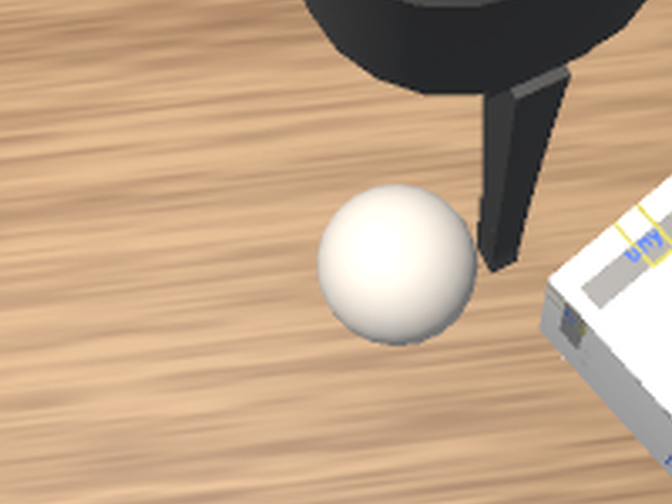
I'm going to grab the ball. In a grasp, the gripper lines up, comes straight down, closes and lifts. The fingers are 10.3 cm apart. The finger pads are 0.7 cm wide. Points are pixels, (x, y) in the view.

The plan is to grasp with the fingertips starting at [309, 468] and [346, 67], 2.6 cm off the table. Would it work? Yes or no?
No
